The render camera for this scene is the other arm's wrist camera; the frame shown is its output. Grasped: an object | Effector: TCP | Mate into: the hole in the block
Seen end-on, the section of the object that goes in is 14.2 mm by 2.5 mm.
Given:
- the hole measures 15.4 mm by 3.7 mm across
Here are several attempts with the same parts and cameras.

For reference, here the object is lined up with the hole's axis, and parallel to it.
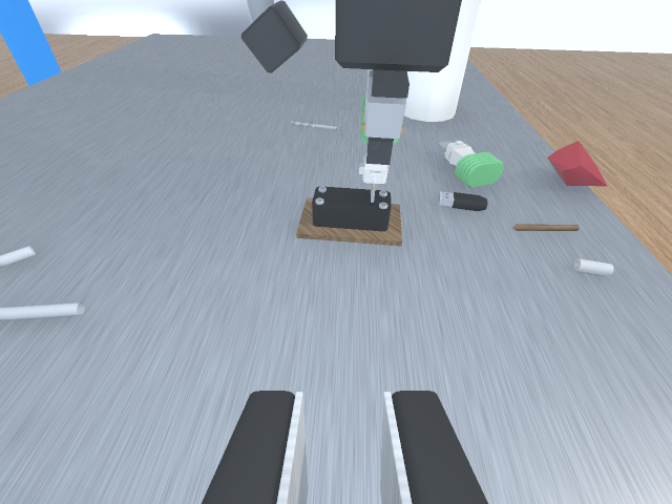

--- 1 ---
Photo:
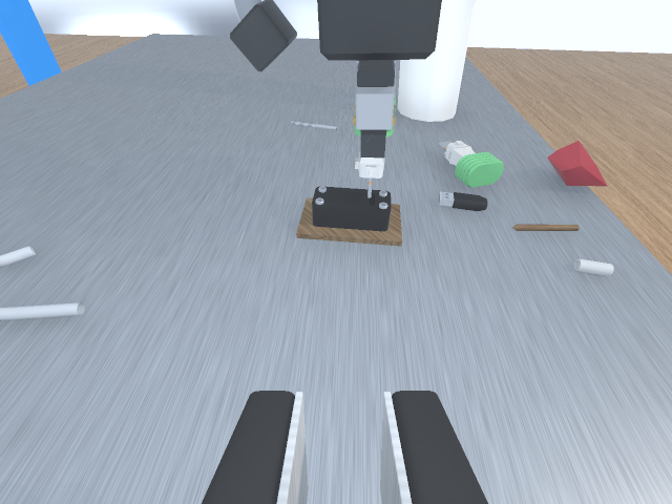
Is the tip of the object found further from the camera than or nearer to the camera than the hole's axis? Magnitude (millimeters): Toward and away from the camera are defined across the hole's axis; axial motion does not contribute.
Further, 0.2 mm
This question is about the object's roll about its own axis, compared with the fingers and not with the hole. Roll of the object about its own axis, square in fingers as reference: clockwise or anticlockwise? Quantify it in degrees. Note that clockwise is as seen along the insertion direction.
0°
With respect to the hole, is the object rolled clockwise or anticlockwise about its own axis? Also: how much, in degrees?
0°
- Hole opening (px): [372, 199]
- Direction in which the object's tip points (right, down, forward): [0.01, 0.76, 0.65]

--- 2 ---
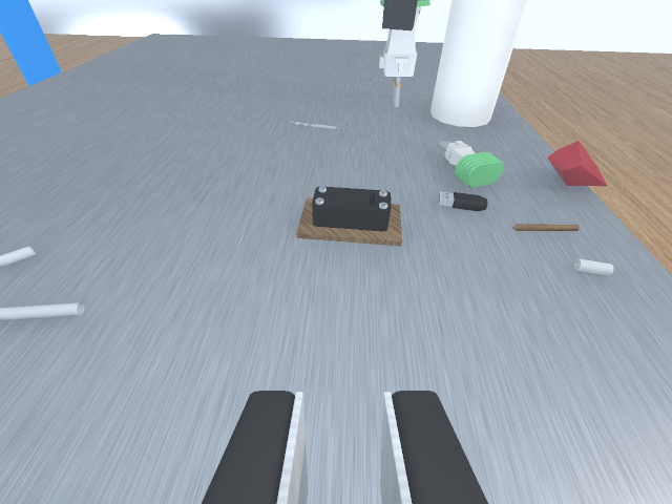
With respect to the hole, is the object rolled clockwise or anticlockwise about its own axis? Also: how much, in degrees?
Anticlockwise, 2°
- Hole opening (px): [372, 199]
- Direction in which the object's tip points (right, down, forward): [0.02, 0.77, 0.63]

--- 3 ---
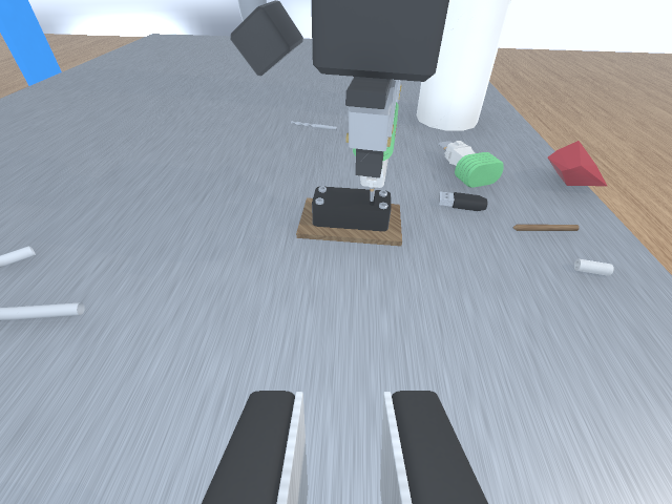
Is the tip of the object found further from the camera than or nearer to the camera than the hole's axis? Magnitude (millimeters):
Further, 0.2 mm
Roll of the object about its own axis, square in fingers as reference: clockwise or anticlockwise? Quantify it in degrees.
0°
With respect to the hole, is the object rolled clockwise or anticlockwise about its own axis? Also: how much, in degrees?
Clockwise, 6°
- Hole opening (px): [372, 199]
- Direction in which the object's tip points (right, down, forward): [0.06, 0.54, 0.84]

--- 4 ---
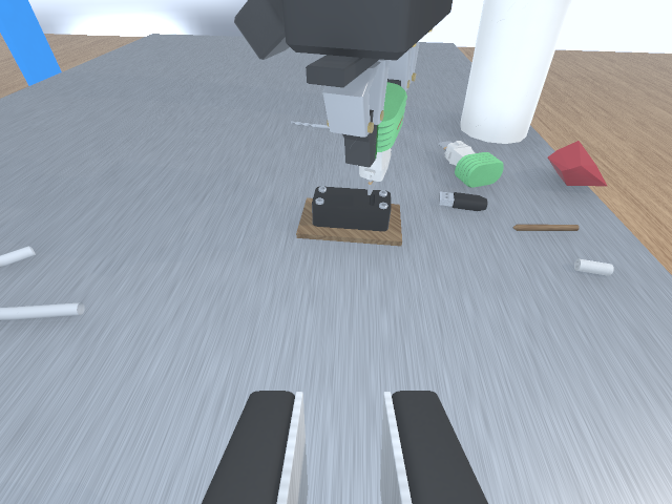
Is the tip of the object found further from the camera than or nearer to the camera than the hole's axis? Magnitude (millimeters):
Nearer, 5.2 mm
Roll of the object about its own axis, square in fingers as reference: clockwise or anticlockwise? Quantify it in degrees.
Anticlockwise, 2°
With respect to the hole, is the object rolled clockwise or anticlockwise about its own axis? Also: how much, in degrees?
Clockwise, 16°
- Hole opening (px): [372, 199]
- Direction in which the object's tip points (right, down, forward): [0.01, 0.55, 0.84]

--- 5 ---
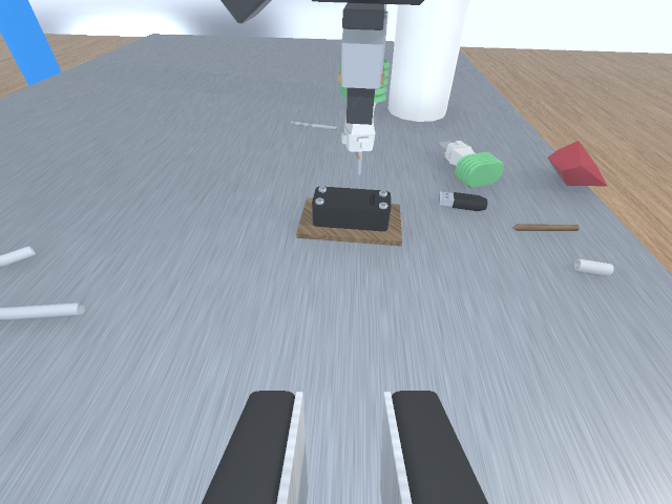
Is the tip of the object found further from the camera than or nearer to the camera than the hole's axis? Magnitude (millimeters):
Nearer, 4.1 mm
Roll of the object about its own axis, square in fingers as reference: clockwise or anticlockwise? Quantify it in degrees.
Anticlockwise, 16°
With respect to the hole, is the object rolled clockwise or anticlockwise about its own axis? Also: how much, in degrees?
Anticlockwise, 16°
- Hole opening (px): [372, 199]
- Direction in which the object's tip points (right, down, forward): [-0.02, 0.78, 0.63]

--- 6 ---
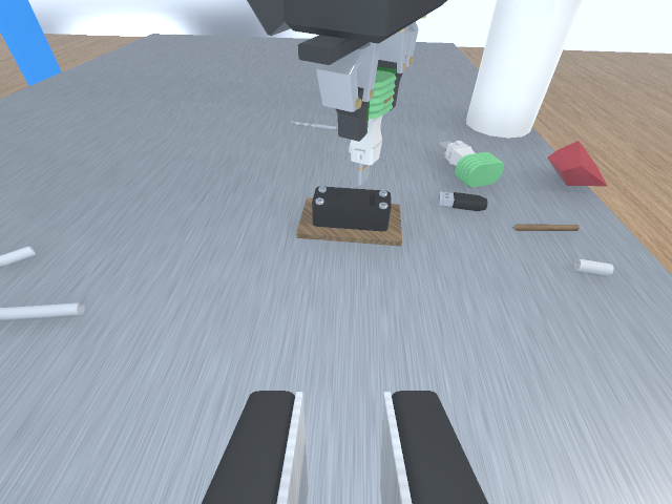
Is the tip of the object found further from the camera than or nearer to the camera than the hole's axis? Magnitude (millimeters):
Further, 0.1 mm
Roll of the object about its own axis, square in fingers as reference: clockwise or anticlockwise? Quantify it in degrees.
0°
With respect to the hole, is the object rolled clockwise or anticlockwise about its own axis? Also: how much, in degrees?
Clockwise, 22°
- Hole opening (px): [372, 199]
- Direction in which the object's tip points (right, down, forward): [-0.02, 0.79, 0.61]
